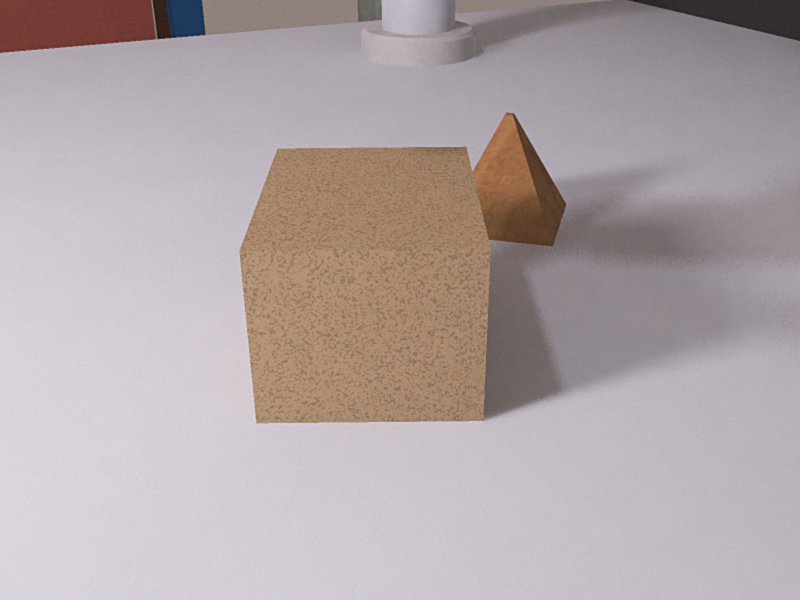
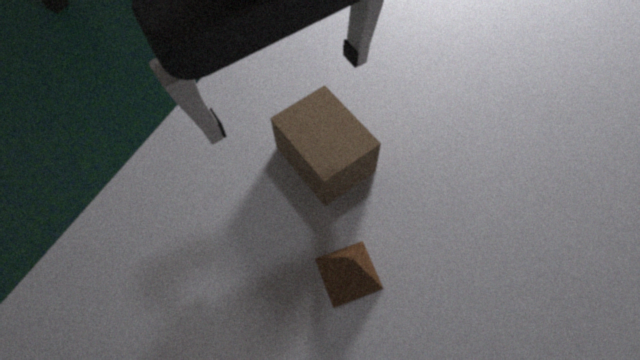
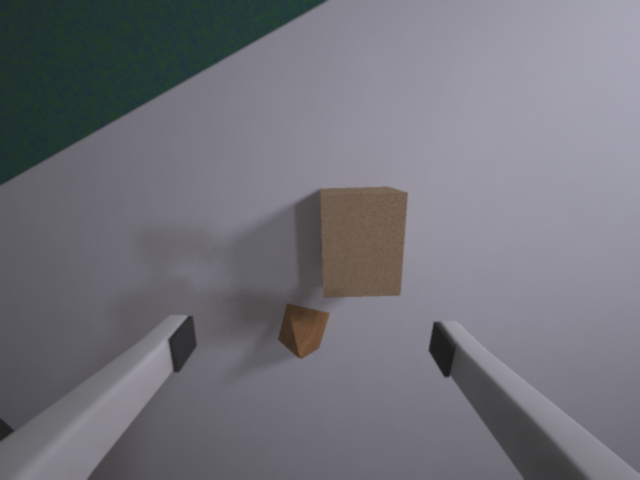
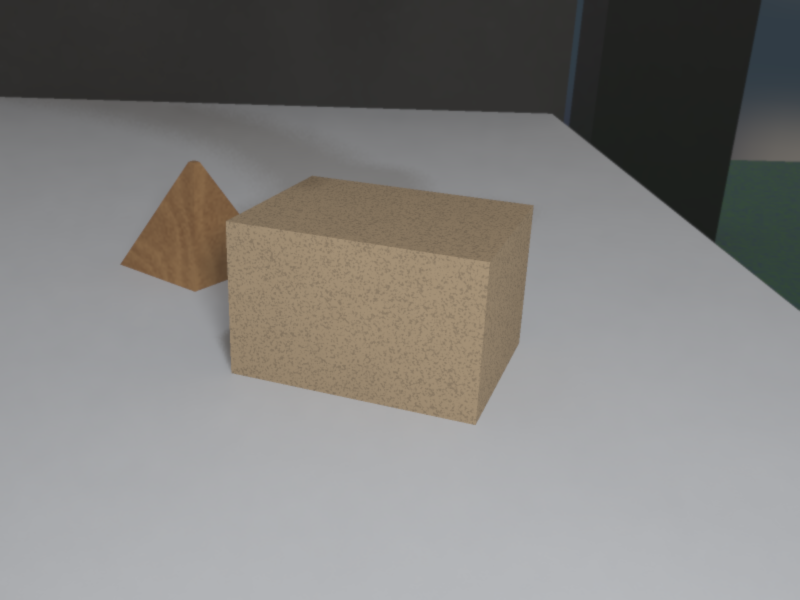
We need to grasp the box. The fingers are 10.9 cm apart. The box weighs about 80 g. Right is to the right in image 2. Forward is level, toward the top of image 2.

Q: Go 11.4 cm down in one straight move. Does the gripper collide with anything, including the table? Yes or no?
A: Yes
